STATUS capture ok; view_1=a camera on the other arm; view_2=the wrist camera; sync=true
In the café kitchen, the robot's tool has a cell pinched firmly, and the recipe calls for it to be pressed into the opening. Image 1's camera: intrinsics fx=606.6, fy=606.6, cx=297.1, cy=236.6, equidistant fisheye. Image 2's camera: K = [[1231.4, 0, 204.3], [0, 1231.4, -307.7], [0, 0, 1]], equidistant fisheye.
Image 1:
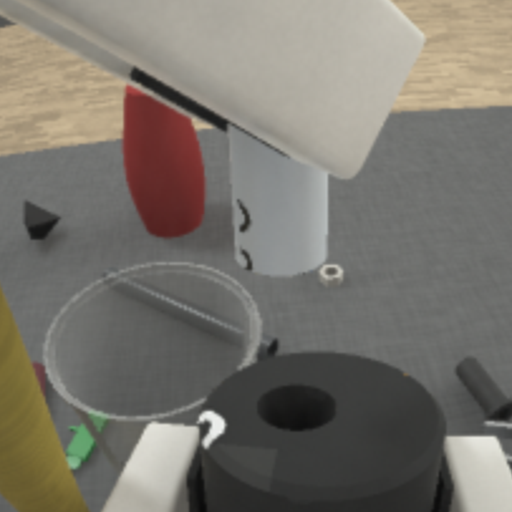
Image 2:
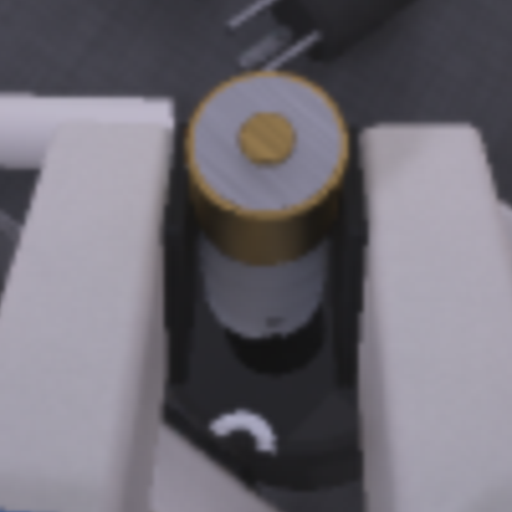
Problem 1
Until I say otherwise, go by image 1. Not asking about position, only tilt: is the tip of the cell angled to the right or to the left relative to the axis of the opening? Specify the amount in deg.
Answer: 1 degree right

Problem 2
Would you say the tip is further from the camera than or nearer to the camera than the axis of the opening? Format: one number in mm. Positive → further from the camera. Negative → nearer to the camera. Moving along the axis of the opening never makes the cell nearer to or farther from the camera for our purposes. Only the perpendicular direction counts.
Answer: -2

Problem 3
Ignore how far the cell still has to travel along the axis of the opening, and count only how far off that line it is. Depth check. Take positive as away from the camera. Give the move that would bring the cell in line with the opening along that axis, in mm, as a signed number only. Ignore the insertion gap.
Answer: +2

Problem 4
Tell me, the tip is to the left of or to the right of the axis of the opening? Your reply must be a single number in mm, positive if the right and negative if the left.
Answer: -3

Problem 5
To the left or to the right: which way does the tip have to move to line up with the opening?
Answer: right
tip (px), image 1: (281, 256)
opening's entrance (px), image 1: (297, 406)
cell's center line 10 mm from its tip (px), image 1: (279, 196)
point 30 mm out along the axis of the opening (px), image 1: (298, 251)
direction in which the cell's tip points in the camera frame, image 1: [0.01, 0.91, 0.42]
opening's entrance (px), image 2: (276, 328)
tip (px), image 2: (263, 284)
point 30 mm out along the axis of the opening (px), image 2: (263, 259)
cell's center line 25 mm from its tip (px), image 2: (265, 226)
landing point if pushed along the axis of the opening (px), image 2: (276, 350)
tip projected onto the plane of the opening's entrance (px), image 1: (281, 413)

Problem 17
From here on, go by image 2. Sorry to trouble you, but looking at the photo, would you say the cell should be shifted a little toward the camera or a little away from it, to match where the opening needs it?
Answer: away

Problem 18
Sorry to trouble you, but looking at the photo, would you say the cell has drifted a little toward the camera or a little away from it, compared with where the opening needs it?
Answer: toward

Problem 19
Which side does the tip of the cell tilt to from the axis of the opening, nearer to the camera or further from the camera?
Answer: further

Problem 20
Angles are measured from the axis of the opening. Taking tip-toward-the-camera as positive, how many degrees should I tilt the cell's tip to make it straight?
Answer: 5 degrees
